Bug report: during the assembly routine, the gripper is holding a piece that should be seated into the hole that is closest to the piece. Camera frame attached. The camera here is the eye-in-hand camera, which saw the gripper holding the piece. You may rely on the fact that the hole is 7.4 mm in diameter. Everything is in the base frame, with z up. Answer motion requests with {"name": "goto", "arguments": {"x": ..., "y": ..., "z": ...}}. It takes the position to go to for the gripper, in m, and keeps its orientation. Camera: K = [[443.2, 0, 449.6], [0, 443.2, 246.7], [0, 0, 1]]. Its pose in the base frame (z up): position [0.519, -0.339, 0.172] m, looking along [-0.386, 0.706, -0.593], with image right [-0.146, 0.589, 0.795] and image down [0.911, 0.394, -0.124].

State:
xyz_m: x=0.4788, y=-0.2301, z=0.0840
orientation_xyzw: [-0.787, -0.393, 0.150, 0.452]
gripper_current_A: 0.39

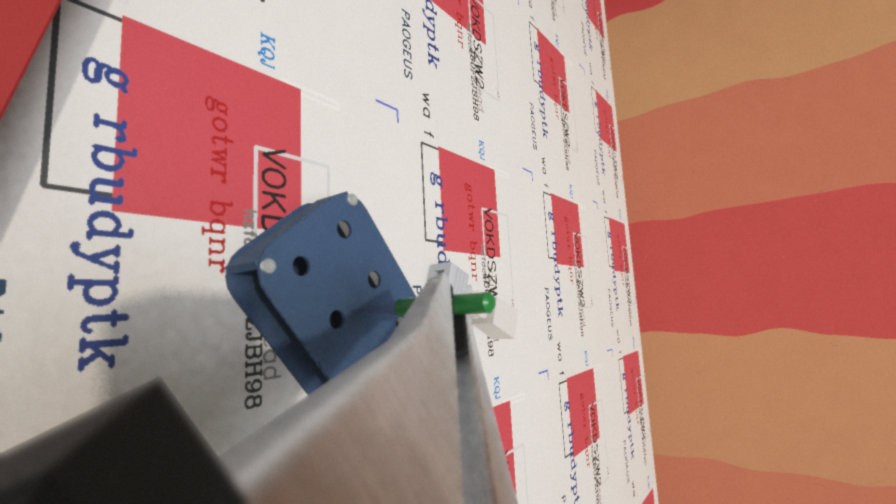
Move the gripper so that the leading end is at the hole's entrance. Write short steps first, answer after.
Now at x=0.4788, y=-0.2301, z=0.0840
Move by x=0.0041, y=-0.0026, z=-0.0070
x: 0.4788 + 0.0041 = 0.4829
y: -0.2301 - 0.0026 = -0.2327
z: 0.0840 - 0.0070 = 0.0770
Final answer: {"name": "goto", "arguments": {"x": 0.4829, "y": -0.2327, "z": 0.0770}}
